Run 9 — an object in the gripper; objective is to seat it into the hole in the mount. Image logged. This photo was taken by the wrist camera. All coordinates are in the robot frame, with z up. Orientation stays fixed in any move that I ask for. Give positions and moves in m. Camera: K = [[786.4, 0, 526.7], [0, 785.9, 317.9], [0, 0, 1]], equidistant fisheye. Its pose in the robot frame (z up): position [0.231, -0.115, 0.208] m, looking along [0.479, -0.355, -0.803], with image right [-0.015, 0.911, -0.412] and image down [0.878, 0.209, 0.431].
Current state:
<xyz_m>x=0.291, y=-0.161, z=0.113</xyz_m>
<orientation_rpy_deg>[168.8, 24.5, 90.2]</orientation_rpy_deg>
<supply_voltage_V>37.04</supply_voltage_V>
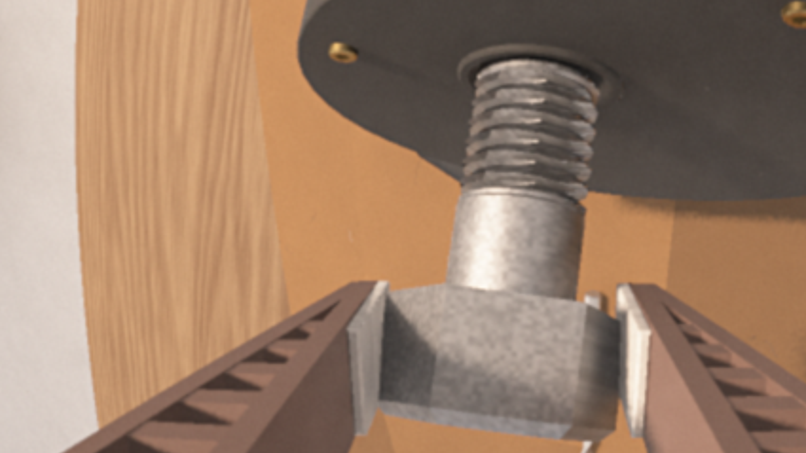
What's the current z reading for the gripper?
0.113
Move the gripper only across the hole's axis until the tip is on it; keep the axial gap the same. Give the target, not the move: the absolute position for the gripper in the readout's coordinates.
x=0.294, y=-0.163, z=0.109
